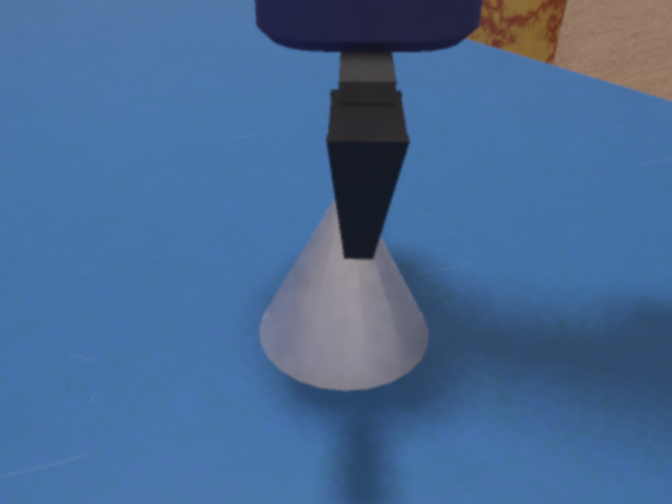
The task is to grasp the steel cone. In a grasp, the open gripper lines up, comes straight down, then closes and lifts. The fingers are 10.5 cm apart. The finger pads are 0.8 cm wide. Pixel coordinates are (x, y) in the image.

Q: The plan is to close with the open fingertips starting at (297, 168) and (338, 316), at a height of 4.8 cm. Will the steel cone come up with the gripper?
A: No.
